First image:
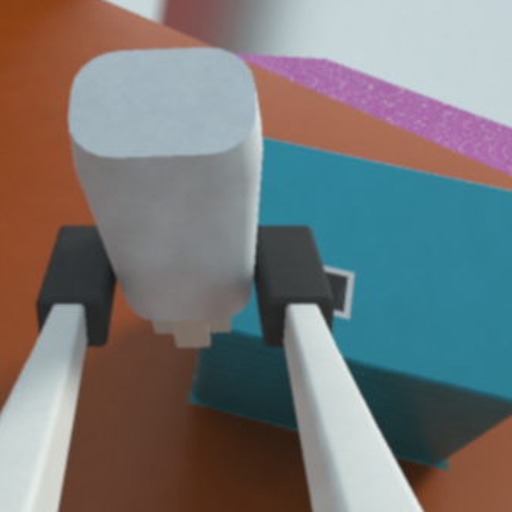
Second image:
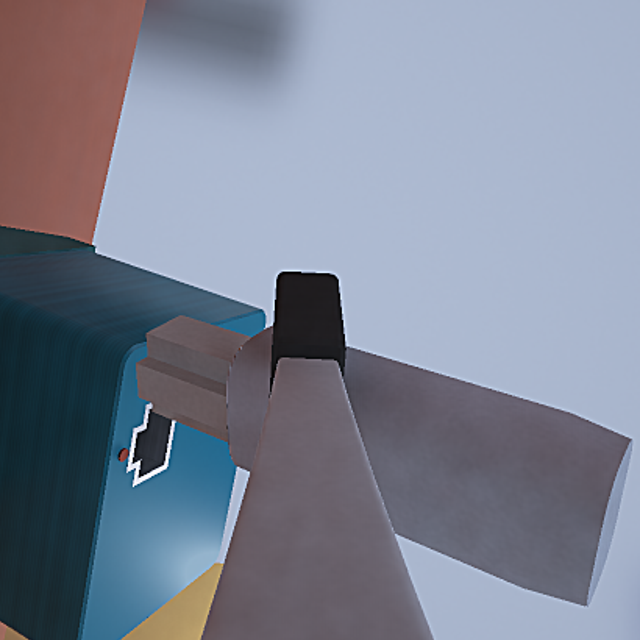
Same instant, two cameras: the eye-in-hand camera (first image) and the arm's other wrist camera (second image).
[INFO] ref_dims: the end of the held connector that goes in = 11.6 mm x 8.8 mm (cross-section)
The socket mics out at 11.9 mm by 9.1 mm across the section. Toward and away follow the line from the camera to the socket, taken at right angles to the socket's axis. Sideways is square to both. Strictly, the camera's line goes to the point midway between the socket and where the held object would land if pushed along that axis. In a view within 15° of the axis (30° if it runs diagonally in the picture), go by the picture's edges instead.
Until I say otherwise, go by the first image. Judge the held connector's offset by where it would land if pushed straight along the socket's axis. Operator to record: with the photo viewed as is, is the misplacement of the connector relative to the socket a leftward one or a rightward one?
Leftward
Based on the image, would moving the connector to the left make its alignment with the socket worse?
Yes
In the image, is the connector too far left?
Yes
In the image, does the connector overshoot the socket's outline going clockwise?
No.
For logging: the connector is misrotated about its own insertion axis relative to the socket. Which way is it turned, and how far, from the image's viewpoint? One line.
counterclockwise 14 degrees
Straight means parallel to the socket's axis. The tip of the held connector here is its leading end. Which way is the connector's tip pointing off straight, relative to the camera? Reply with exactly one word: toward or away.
away
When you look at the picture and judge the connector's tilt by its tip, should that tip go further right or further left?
The tip should go further left.
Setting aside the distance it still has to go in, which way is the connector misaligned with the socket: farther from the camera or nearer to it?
Nearer
